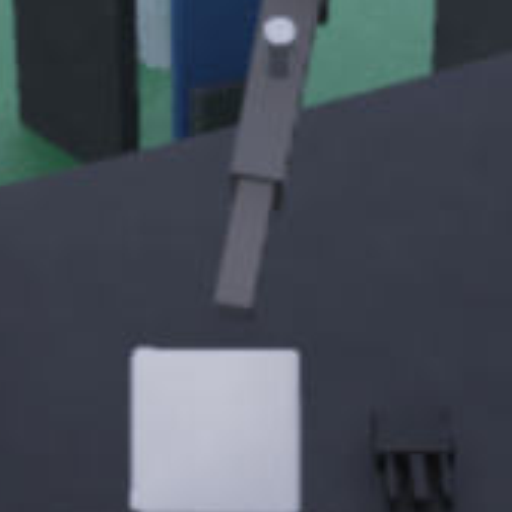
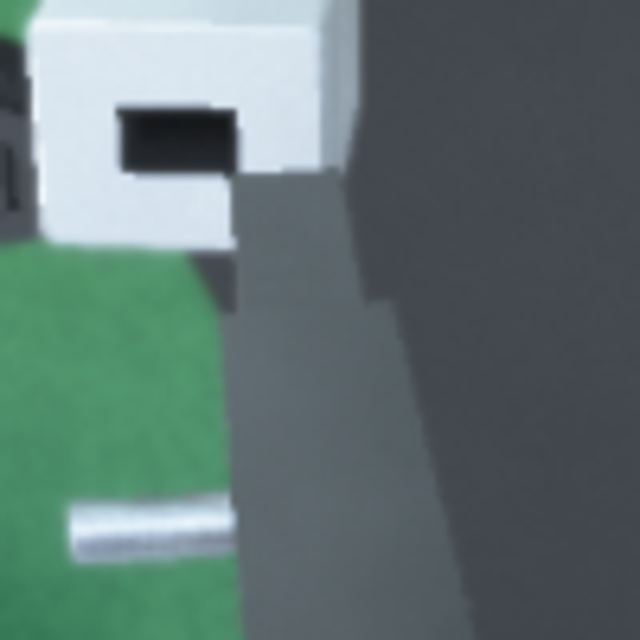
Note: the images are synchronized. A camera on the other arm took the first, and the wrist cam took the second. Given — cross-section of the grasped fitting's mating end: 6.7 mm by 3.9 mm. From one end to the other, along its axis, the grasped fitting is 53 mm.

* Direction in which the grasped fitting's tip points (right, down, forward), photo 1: [-0.17, 0.85, -0.49]
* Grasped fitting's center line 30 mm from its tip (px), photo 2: (338, 543)
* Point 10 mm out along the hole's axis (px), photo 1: (220, 257)
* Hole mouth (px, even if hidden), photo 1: (219, 354)
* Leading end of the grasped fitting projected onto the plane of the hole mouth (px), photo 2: (293, 160)
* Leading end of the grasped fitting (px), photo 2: (284, 195)
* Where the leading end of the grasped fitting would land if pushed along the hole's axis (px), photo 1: (232, 357)
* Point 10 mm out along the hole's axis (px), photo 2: (152, 214)
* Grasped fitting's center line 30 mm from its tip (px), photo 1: (279, 69)
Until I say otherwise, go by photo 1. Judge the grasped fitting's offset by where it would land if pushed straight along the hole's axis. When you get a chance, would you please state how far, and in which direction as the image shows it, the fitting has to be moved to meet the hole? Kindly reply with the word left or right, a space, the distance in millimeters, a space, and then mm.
left 1.4 mm
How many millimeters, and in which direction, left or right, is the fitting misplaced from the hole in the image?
1.4 mm, right
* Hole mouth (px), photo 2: (178, 141)
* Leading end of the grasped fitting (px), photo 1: (232, 312)
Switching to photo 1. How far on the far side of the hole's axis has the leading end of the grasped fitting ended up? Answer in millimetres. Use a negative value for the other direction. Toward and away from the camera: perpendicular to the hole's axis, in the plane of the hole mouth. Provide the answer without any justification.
7.1
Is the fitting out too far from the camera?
Yes
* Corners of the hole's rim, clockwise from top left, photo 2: (115, 104), (237, 108), (240, 178), (120, 173)
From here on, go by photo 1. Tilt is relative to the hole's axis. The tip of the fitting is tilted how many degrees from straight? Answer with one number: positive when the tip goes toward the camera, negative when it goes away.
+11°
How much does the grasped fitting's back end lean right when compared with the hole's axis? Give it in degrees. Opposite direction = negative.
10
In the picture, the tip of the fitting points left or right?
left
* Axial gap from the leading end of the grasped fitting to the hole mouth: 4.8 mm
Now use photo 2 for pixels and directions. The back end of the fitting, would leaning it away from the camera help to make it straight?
No
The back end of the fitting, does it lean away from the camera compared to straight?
Yes
